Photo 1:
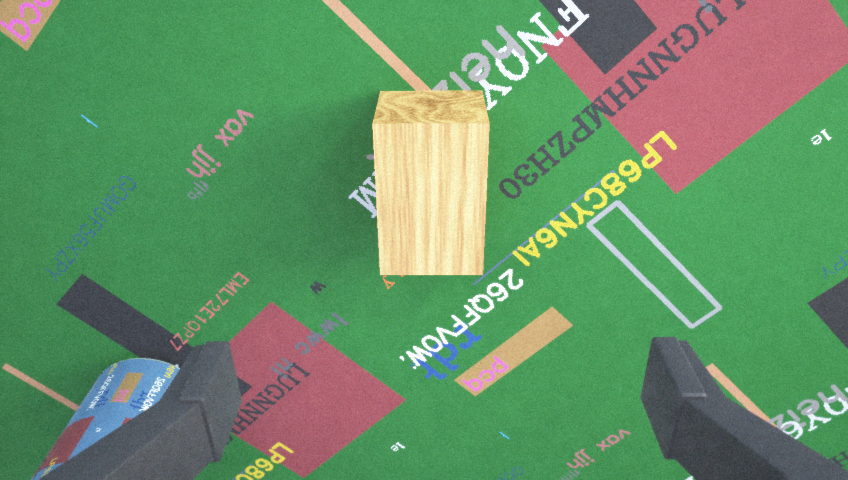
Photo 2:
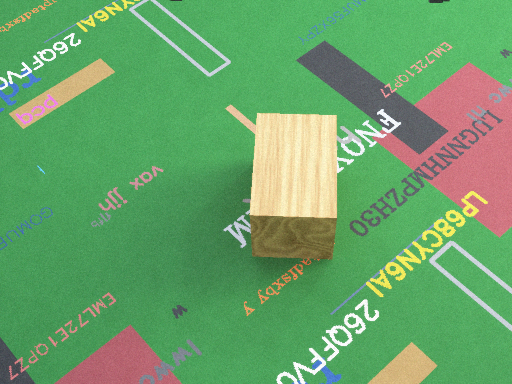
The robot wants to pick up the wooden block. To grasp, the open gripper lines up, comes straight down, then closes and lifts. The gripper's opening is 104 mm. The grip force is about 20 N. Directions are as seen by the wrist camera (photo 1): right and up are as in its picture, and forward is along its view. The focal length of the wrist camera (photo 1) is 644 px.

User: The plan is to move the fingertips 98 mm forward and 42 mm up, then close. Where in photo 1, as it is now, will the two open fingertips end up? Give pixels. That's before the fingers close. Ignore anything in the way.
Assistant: (305, 220) and (561, 216)

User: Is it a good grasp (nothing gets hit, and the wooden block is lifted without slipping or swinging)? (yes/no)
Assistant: no

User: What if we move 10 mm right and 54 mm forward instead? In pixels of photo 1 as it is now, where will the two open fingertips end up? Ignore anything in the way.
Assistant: (313, 339) and (620, 335)

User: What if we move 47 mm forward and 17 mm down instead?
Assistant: (278, 394) and (595, 391)

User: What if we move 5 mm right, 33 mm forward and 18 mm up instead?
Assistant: (283, 290) and (624, 286)

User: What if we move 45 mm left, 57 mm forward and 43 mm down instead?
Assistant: (155, 461) and (457, 459)
